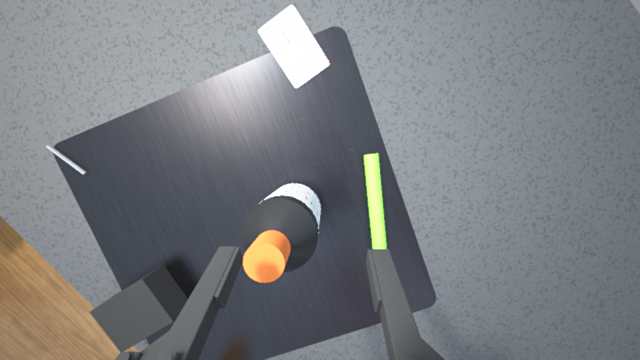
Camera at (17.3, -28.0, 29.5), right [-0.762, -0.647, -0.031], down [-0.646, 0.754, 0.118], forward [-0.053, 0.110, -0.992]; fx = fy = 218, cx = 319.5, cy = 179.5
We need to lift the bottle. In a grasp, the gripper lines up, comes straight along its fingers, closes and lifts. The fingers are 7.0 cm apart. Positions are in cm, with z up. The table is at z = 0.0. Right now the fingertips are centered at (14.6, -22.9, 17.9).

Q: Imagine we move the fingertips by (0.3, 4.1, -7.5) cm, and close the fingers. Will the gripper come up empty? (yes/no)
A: no
